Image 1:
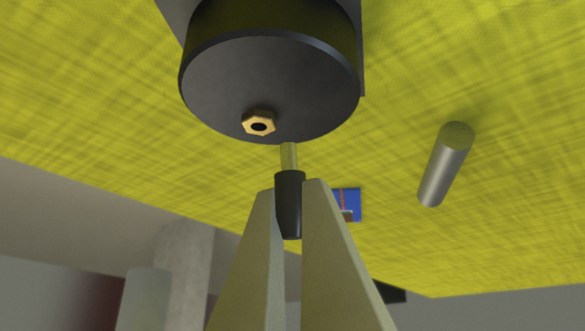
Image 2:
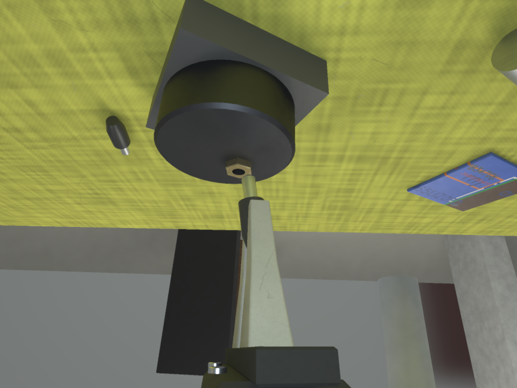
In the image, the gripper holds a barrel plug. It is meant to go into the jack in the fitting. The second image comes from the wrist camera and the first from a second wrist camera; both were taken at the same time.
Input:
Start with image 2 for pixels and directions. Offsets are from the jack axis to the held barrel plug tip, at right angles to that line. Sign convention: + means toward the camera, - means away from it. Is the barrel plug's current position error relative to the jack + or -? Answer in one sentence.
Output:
The error is +.
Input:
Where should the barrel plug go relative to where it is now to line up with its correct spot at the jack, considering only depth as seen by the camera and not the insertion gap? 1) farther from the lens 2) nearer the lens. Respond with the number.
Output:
1
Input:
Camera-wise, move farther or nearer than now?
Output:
Farther
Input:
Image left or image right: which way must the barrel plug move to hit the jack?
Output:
Image left
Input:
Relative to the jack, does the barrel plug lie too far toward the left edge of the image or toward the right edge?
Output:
It lies too far toward the right edge.
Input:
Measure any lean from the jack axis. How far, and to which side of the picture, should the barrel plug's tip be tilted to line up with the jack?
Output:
10° to the right
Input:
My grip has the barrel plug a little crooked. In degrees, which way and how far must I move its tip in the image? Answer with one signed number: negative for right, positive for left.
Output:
-10°
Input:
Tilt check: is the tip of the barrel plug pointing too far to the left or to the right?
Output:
left
